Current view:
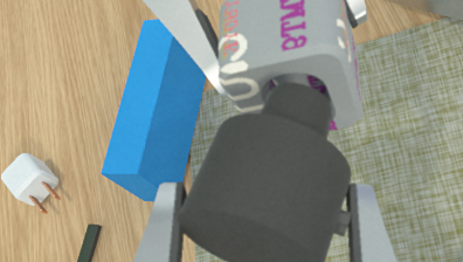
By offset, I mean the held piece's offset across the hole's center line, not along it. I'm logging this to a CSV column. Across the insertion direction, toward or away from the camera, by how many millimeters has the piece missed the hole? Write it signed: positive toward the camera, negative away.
8.7

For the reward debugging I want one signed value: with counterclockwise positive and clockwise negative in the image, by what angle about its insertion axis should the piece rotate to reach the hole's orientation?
18°

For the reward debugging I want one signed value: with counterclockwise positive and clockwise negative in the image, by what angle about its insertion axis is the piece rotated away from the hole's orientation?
-18°

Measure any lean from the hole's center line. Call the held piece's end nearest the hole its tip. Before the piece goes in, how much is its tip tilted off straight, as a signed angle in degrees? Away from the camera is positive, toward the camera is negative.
+2°

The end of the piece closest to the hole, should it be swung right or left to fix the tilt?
It should be swung left.

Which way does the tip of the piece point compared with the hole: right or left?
Right

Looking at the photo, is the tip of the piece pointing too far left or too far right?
It's pointing too far right.
